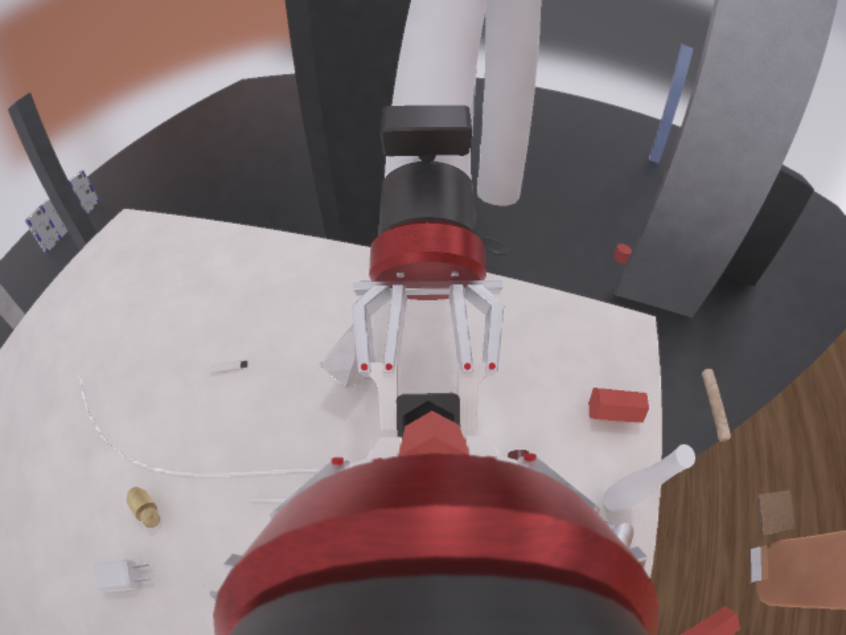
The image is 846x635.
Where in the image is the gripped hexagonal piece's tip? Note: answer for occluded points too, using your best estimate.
(432, 440)
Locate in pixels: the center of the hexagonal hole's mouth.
(428, 430)
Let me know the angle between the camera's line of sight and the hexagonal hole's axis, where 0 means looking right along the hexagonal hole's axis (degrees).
8°
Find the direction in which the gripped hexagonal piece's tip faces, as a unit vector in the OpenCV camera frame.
[0.00, 0.03, 1.00]
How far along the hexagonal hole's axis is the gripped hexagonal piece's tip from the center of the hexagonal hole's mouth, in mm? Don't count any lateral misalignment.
Unclear when looking along the axis: roughly 14 to 37 mm. A side view would help.
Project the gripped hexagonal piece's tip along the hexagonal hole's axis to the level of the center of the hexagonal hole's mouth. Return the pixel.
(432, 434)
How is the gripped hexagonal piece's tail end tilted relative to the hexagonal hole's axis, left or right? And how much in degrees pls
0°
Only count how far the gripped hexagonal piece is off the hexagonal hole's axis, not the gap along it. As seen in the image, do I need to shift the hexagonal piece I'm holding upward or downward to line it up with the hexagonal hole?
upward
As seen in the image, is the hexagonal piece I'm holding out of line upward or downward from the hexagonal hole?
downward
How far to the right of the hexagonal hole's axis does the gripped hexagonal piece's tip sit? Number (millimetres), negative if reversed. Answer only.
2.1
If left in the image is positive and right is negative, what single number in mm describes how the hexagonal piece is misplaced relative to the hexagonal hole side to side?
-2.1 mm
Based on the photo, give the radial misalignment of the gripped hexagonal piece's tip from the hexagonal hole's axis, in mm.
3.3 mm
